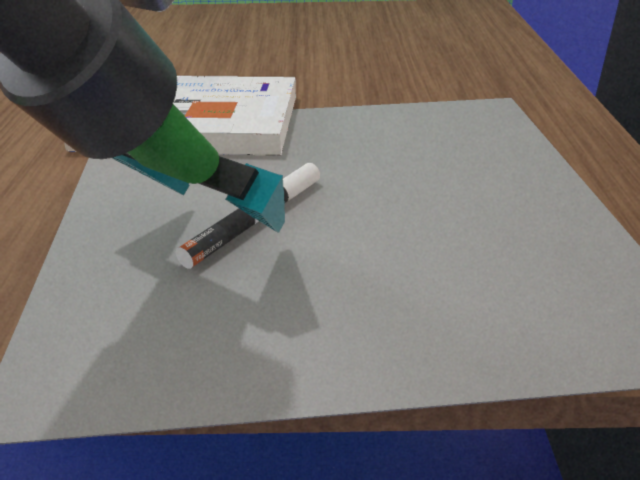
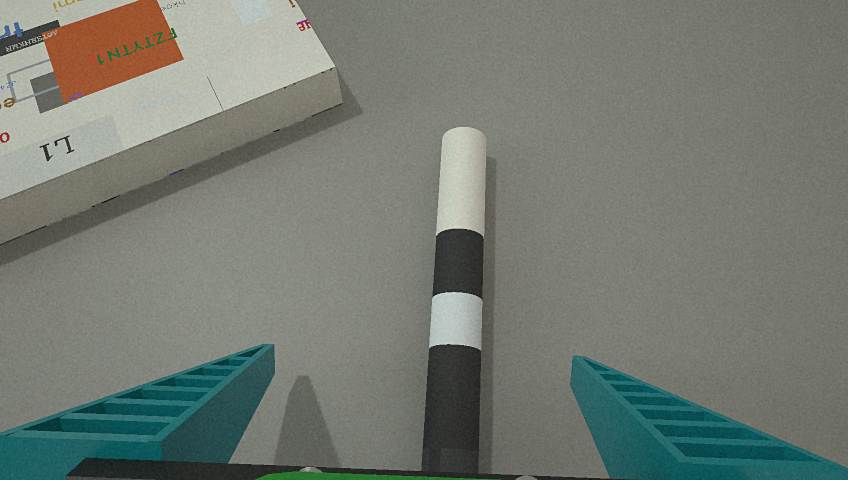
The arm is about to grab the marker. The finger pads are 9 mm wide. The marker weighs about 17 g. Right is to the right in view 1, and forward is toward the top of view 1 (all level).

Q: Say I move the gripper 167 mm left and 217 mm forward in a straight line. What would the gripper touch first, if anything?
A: The marker
